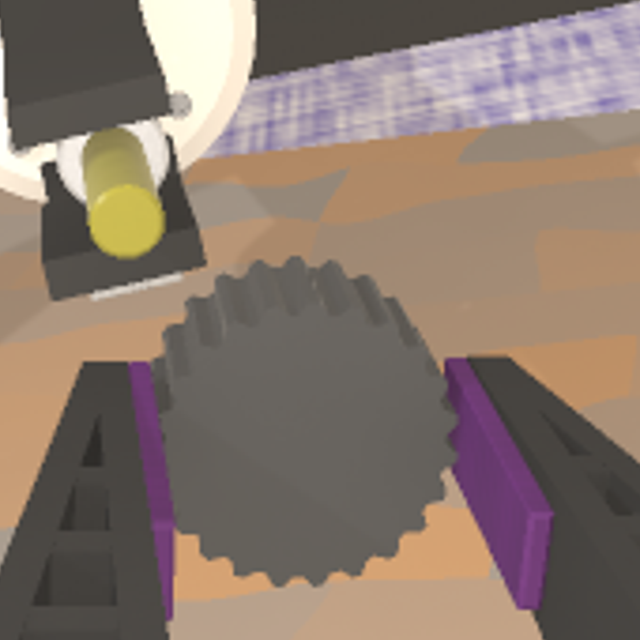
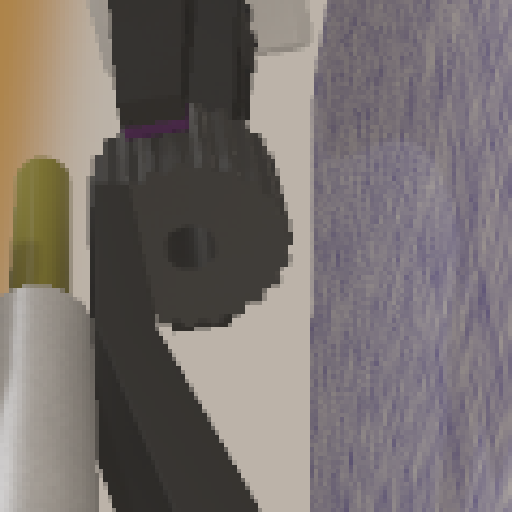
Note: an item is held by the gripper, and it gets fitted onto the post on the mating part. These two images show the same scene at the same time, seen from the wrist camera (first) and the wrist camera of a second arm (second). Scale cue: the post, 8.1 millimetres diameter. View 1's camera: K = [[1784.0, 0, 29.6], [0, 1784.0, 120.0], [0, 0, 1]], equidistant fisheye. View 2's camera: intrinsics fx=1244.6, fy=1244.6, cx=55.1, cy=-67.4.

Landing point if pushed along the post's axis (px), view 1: [287, 389]
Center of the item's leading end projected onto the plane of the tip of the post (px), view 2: [191, 251]
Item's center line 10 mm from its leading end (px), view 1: [299, 425]
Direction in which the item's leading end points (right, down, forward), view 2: [-0.02, 0.42, -0.91]
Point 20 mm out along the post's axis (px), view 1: [138, 274]
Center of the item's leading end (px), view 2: [190, 248]
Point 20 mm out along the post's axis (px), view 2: [45, 108]
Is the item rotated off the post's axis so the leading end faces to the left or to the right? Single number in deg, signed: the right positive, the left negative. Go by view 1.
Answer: 2
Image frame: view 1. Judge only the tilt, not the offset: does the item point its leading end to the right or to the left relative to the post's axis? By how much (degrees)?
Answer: Right, 2°
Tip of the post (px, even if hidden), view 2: [43, 178]
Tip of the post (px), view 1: [127, 223]
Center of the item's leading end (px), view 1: [289, 392]
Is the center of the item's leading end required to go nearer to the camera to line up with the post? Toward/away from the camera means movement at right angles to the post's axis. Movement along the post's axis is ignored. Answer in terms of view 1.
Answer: Yes
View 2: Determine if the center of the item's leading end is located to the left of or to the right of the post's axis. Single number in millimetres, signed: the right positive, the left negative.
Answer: 22
